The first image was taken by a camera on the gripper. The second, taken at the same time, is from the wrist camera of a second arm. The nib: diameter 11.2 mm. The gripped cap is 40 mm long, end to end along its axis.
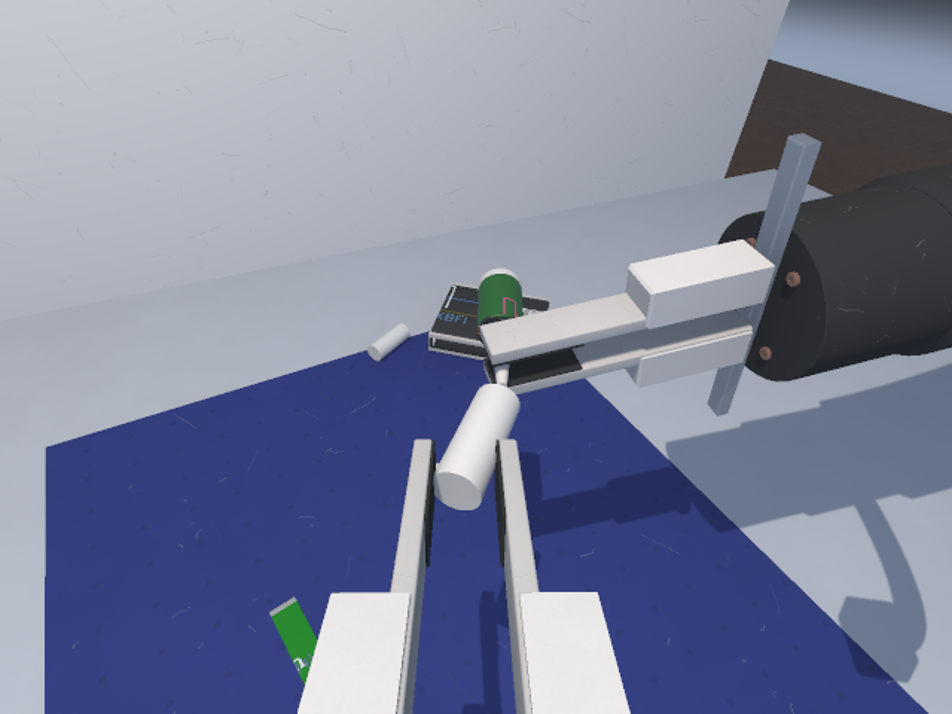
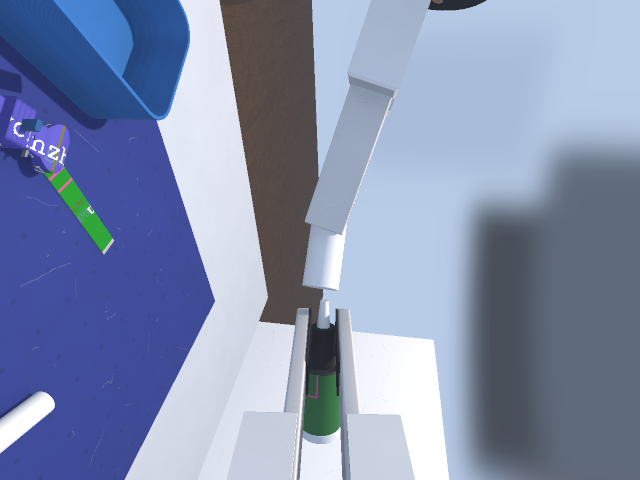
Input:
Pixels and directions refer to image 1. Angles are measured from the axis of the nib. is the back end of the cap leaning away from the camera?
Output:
no
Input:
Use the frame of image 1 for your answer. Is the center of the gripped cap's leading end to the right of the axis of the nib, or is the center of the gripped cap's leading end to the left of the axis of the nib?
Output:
left
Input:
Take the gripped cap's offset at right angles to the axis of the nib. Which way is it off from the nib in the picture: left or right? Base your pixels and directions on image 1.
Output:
Left
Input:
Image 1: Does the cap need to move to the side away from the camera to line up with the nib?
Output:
No
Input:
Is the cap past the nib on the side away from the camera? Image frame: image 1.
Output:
Yes
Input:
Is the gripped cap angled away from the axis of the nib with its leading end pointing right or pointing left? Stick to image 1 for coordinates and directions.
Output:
right
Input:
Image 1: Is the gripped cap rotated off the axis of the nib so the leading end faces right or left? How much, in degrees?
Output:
right, 17.8 deg
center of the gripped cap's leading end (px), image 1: (498, 401)
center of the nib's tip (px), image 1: (502, 386)
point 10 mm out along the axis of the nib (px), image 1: (502, 408)
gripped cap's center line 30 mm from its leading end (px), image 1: (467, 466)
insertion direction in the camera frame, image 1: [0.02, -0.67, 0.75]
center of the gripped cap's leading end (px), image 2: (320, 288)
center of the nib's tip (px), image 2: (324, 300)
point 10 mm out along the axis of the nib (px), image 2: (325, 277)
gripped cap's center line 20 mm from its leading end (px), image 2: (326, 241)
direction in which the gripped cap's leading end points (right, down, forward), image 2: [-0.14, 0.98, -0.17]
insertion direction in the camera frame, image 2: [-0.03, 0.99, 0.13]
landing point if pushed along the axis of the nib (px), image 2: (319, 299)
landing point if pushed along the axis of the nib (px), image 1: (498, 390)
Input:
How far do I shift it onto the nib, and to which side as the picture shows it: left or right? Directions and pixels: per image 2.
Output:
1.9 mm to the right
